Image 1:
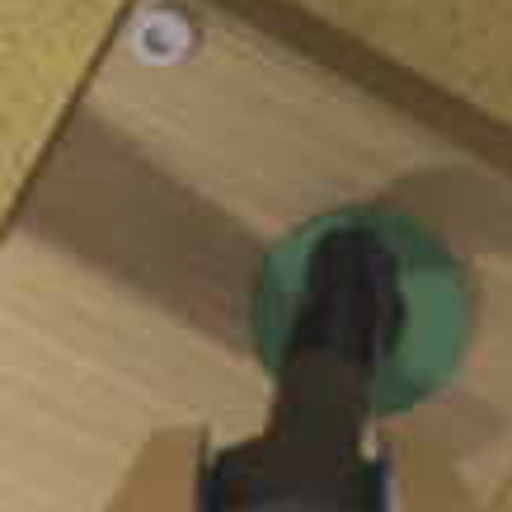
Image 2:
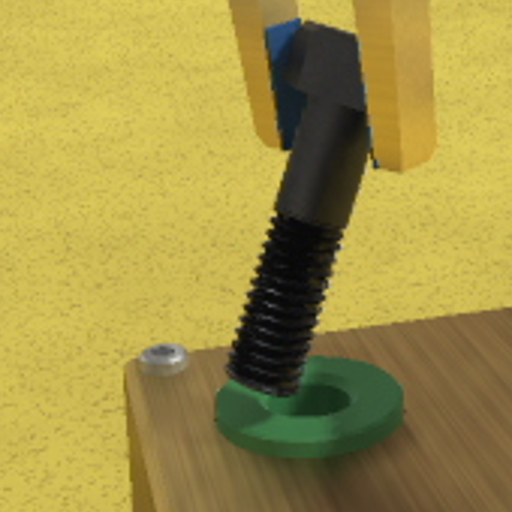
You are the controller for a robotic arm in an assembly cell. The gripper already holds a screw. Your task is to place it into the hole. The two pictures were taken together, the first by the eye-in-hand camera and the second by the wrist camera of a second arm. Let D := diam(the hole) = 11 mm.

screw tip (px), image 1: [354, 258]
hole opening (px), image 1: [358, 319]
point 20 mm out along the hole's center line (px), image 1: [359, 381]
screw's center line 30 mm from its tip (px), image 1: [311, 445]
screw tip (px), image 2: [259, 381]
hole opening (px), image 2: [308, 394]
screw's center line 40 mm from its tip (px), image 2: [353, 75]
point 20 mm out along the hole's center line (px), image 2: [299, 244]
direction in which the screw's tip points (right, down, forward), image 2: [-0.30, 0.95, -0.05]
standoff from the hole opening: 5 mm
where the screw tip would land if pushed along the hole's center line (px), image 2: [262, 417]
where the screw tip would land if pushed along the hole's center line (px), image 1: [354, 246]
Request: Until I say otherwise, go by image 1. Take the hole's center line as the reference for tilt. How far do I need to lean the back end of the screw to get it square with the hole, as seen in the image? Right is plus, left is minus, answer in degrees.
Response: 8°
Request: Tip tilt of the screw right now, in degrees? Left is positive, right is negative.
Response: -8°
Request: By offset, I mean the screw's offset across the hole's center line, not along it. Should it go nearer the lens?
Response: No
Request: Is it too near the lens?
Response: Yes
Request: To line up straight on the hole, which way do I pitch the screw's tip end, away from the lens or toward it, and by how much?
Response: Away from the lens, 20°
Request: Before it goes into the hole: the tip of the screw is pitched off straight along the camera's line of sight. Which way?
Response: Toward the lens
